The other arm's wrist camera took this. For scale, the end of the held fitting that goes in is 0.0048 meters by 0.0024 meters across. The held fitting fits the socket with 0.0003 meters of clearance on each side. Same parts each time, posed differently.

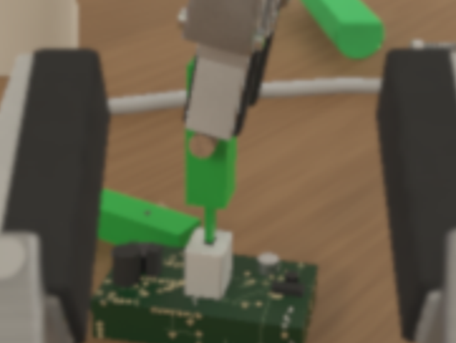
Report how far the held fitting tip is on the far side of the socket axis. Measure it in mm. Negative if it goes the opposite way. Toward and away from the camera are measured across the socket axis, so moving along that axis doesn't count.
0.0
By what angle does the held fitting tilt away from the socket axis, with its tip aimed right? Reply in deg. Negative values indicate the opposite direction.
0
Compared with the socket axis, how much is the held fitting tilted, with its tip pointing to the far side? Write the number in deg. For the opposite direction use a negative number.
0
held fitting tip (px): (209, 238)

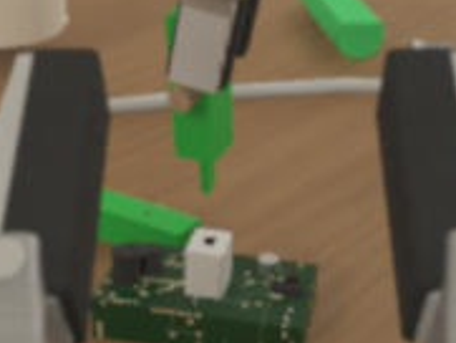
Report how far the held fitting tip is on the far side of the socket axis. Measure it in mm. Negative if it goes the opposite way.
-1.6
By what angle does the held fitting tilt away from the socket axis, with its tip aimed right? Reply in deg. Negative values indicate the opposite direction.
+4
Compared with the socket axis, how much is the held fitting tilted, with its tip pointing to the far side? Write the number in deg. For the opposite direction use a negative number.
+6
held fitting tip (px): (207, 190)

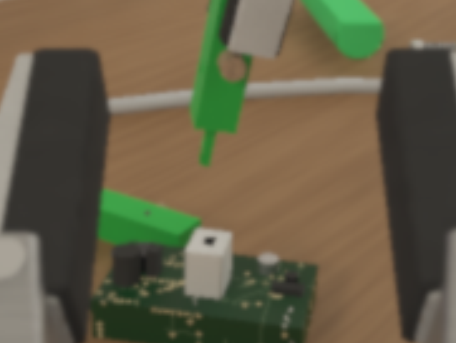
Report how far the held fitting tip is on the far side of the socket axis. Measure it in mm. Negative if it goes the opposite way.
+2.9
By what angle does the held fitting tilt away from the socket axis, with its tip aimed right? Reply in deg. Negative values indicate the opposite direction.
-9
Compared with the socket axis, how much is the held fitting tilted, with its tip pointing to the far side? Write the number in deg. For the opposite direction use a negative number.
+3
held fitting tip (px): (203, 162)

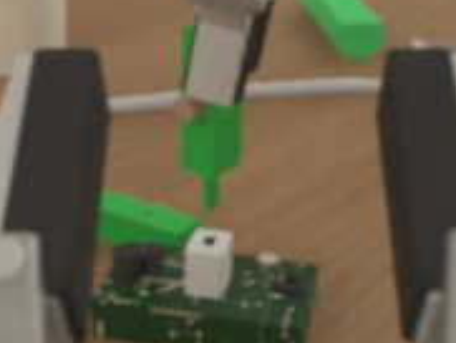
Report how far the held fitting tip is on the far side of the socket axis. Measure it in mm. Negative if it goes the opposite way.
0.0
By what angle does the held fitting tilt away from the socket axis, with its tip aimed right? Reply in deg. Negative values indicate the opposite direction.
0
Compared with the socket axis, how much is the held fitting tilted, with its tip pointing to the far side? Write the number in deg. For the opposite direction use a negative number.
0
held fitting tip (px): (209, 208)

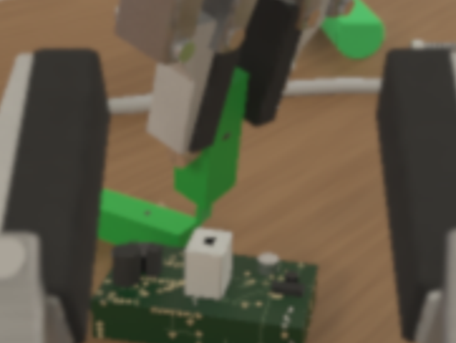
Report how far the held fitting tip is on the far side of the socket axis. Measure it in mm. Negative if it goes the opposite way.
+1.9
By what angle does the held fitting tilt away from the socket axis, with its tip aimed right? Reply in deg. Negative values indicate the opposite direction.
-2
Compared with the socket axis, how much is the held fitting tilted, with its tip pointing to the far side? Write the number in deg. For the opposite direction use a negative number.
+21
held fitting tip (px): (202, 218)

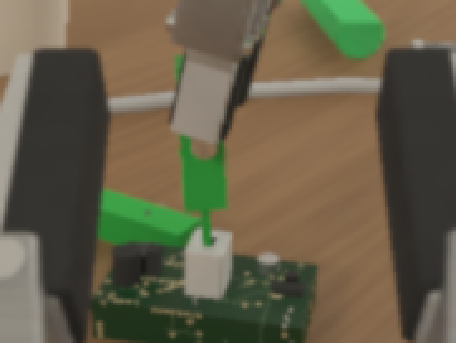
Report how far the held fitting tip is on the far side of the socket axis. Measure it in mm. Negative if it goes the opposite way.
-3.2
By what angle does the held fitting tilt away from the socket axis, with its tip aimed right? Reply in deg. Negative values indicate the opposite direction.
+4
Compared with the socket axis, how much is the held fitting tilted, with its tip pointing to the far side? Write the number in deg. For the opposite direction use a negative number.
-2
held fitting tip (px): (206, 243)

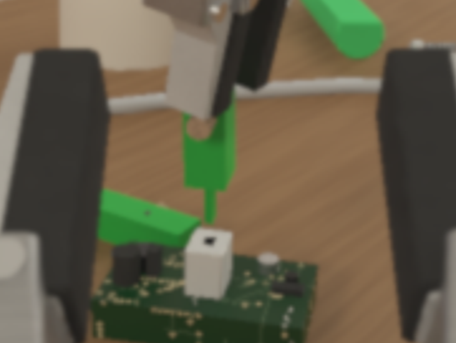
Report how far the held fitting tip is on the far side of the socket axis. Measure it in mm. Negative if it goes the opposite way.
-2.2
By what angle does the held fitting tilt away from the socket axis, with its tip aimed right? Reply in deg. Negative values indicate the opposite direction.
+1
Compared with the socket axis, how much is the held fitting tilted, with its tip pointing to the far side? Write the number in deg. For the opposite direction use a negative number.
+2
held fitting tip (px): (210, 220)
